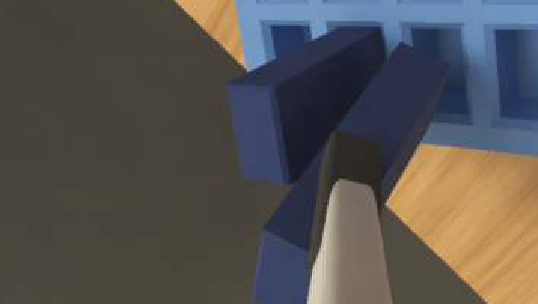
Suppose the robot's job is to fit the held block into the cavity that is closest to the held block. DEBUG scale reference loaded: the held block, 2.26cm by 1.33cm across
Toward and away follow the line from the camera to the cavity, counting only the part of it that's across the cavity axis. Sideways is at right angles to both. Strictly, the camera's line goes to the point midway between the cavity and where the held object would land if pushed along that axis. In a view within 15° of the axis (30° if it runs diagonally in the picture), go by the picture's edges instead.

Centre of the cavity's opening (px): (436, 73)
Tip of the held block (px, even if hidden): (416, 84)
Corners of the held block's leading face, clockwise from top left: (405, 43), (448, 63), (427, 122), (387, 103)
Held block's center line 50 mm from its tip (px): (319, 234)
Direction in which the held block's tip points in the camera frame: [0.39, -0.52, 0.76]
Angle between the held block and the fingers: 25°
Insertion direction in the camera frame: [0.45, -0.28, 0.85]
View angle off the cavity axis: 31°
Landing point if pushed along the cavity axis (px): (431, 73)
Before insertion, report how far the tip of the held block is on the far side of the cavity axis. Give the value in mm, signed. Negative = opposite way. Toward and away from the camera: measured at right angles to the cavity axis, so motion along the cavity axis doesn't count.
1.1
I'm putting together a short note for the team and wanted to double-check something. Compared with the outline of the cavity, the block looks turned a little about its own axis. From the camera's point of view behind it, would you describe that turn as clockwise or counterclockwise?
Clockwise
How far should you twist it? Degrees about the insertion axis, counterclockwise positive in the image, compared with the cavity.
+27
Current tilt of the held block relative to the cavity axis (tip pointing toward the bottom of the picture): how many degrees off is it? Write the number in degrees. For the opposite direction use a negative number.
-13
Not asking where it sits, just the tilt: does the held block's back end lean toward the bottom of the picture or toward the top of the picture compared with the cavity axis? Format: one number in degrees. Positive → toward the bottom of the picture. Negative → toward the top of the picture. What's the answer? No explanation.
13
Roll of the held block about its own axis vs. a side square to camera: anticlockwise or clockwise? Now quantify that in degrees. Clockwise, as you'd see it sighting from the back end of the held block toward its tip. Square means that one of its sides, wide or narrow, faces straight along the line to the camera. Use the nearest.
Anticlockwise, 11°
